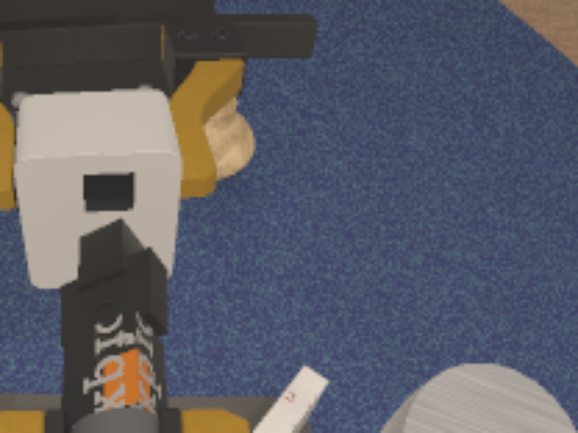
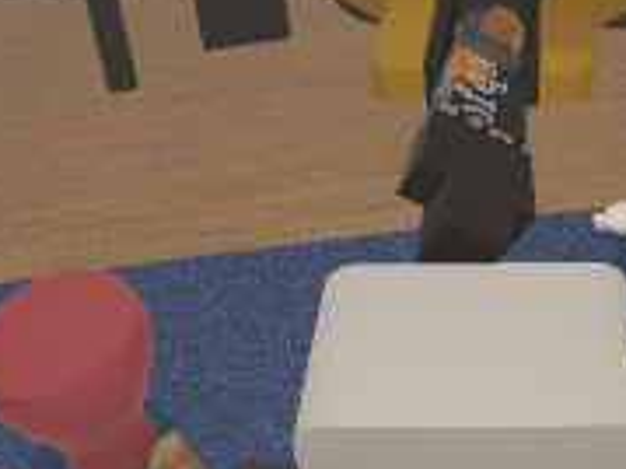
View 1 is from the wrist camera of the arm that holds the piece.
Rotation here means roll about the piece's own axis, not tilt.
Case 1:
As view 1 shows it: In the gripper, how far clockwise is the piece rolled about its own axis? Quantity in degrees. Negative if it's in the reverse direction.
-30.5

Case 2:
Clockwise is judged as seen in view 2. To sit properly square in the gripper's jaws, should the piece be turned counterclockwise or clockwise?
counterclockwise

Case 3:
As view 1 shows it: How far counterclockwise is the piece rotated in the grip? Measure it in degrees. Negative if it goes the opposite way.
30.5

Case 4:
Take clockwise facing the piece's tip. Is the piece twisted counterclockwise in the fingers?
no
